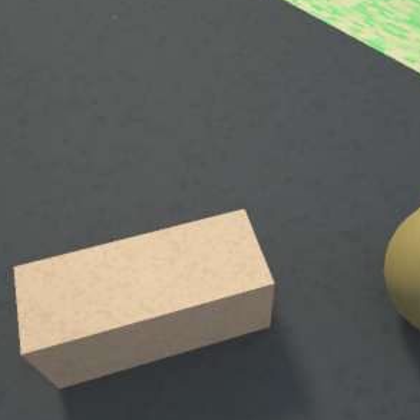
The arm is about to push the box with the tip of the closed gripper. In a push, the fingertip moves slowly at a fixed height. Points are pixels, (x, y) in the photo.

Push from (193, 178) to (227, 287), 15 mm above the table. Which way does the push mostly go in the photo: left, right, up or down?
down

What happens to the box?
It slides, and turns clockwise by about 25° (seen from above).
